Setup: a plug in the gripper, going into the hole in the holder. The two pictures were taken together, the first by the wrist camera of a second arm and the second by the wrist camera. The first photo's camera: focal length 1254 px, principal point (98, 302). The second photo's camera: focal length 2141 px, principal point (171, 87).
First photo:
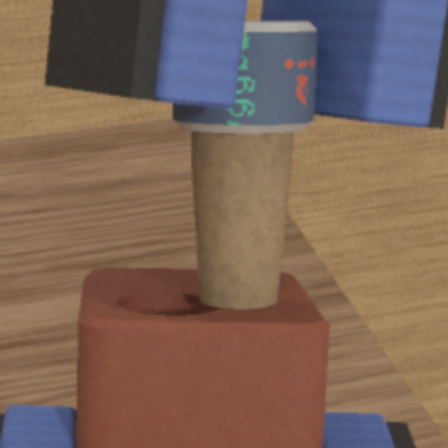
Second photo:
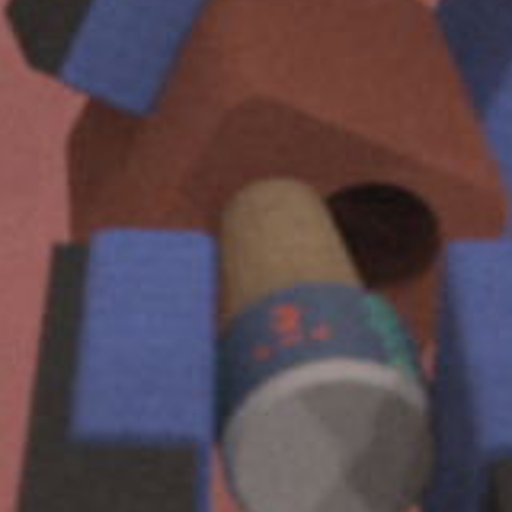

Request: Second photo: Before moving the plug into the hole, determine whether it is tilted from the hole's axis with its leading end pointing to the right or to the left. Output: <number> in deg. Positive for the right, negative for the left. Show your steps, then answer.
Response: Leading end at (274, 225)
30 mm back along its center line: (327, 433)
If it were straight, that would be at (319, 433)
The difference has a component of 7.4 px to the right
At about 13.33 px/mm, that's 7.4 / 13.33 = 0.6 mm
Its rear end leans asin(0.6 / 30) = 1° that way, so its leading end points to the left
=> -1
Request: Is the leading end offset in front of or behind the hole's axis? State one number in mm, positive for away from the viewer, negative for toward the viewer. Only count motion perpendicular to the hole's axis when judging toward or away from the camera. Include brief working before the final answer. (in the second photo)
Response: The second photo: leading end at (274, 225), hole at (368, 244)
The first photo: leading end at (238, 300), hole at (168, 303)
Let g be the gap along the axis, d the offset away from the second photo's camera, and s the offset to the right in the second photo
s ≈ -7.6 mm
In the second photo it looks -3.8 mm out along the axis: 0.55 g + 0.84 d + 0.03 s = -3.8
In the first photo it looks 0.7 mm out along the axis: 0.98 g + 0.16 d - 0.15 s = 0.7
Solving: g = 0.3 mm, d = -4.4 mm
=> -4.4
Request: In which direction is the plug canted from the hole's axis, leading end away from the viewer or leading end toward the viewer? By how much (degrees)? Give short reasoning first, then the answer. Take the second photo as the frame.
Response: If it were straight, the plug would be seen about 32° from end-on
It's seen about 32° from end-on
Its rear end leans 32 - 32 = 0°
=> 0°
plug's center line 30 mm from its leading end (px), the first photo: (244, 52)
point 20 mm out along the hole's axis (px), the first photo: (173, 139)
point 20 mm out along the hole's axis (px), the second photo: (406, 376)
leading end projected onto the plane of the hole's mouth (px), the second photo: (274, 224)
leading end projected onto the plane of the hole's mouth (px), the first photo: (238, 302)
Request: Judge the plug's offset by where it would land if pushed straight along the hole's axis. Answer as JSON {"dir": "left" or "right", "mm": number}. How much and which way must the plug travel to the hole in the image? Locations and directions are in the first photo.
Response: {"dir": "left", "mm": 8.5}
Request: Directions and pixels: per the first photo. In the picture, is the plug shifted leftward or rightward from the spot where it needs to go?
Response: It's shifted rightward.
